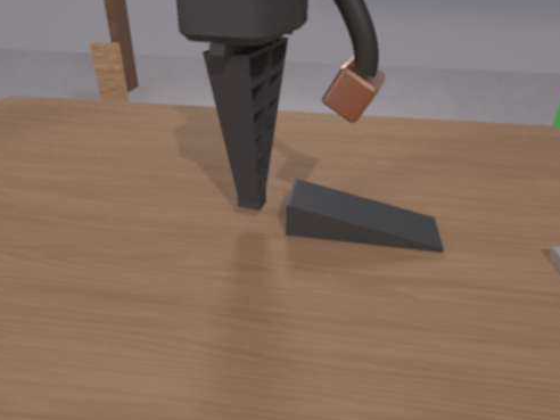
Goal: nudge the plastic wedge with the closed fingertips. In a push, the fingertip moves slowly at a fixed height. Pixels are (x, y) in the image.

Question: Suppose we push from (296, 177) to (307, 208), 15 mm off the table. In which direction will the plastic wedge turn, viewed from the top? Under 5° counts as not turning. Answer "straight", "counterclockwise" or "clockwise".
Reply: counterclockwise
